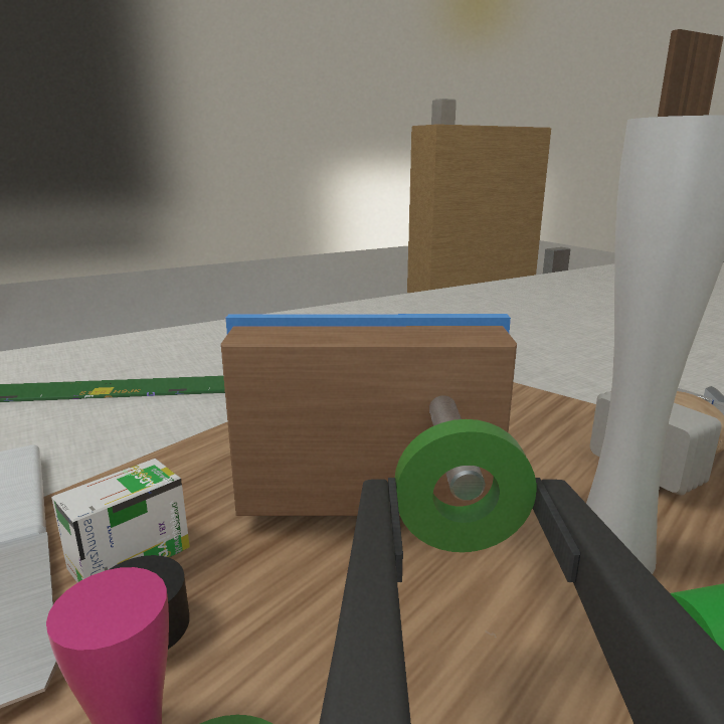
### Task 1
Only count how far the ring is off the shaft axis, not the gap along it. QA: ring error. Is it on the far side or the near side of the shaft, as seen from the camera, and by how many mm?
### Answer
Near side, 3.1 mm
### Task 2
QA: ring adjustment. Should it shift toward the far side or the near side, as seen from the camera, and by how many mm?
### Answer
Far side, 3.1 mm
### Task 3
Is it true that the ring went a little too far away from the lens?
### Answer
No
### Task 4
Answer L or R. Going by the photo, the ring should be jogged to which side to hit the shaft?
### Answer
R
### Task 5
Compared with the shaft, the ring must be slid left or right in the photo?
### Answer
Right
